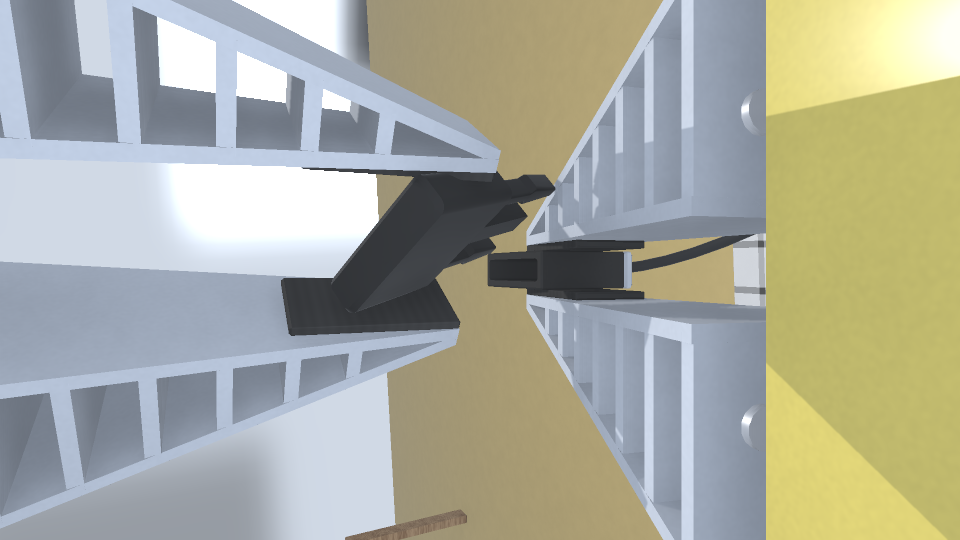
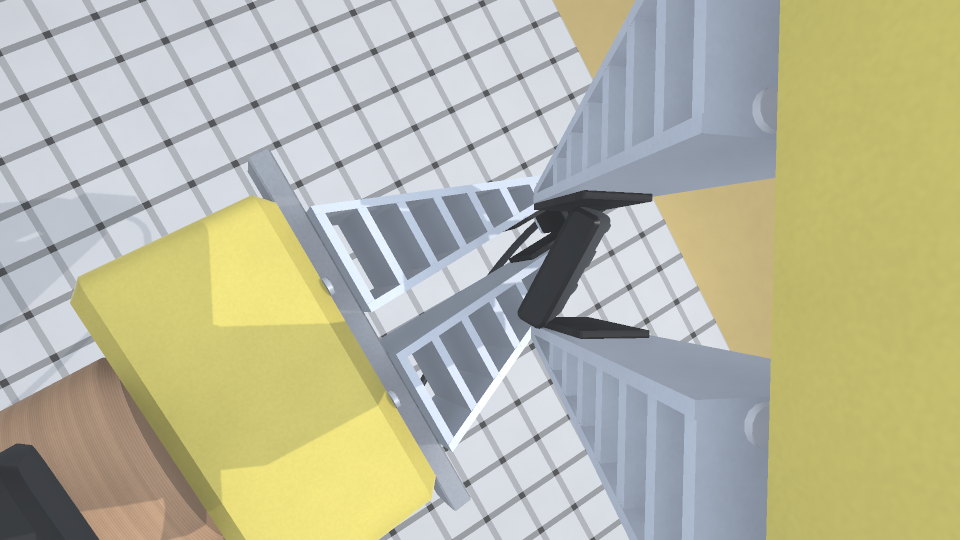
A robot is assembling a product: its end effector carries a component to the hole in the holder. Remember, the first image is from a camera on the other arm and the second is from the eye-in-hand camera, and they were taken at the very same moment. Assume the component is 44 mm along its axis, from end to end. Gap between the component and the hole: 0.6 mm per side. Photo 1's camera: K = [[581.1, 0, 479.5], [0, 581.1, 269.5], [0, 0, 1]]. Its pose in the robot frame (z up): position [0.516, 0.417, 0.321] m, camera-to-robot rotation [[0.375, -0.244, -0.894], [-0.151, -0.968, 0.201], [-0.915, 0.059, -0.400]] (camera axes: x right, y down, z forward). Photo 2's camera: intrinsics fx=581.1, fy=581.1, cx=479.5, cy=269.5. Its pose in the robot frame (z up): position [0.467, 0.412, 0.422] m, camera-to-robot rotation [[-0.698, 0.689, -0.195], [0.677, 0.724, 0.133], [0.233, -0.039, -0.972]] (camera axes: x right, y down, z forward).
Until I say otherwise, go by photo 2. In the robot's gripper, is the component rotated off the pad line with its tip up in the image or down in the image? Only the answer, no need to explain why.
Up

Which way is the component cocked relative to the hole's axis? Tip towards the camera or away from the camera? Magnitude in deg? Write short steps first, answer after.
Tip at (586, 255)
30 mm back along its center line: (568, 264)
If it were straight, that would be at (639, 254)
The difference has a component of 62.5 px towards the camera
At about 3.72 px/mm, that's 62.5 / 3.72 = 16.8 mm
Its rear end leans asin(16.8 / 30) = 34° that way, so its tip points away from the camera
Final answer: 34° away

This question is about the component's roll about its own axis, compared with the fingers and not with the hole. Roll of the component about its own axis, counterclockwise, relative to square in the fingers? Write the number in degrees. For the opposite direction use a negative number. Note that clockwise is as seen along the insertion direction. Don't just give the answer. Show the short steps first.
Across its tip, its midline runs from (580, 251) to (593, 258)
Square in the fingers, that would run from (579, 255) to (593, 255)
So it's rolled about 28° clockwise
Final answer: -28

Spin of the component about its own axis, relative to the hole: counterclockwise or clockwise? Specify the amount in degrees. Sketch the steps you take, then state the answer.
Across its tip, its midline runs from (580, 251) to (593, 258)
Matched to the hole, that would run from (583, 248) to (590, 261)
So it's rolled about 33° counterclockwise
Final answer: 33° counterclockwise

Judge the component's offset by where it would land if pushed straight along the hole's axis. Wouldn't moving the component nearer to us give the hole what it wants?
No

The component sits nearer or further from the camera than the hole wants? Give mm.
Nearer, 11.8 mm.

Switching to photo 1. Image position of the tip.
(515, 215)

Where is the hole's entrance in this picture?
(511, 270)

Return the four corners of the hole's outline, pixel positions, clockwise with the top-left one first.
(489, 259), (537, 258), (537, 281), (489, 280)

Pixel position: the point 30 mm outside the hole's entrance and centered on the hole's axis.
(395, 270)

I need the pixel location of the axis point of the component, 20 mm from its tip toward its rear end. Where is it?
(464, 228)

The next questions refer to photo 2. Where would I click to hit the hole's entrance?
(603, 195)

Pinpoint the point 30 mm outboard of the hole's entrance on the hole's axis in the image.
(656, 182)

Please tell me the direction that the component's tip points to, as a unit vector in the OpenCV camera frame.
[0.33, -0.10, 0.94]

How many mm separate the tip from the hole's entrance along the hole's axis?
7.9 mm

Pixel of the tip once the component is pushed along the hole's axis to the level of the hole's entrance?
(575, 255)

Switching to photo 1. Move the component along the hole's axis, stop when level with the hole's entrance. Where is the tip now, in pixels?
(546, 216)
